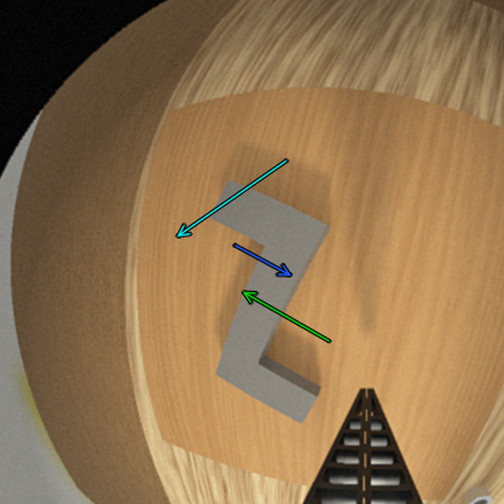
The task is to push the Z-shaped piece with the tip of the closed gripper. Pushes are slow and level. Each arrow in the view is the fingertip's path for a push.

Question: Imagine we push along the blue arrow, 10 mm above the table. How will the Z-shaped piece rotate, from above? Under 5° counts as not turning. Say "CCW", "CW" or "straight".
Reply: CW
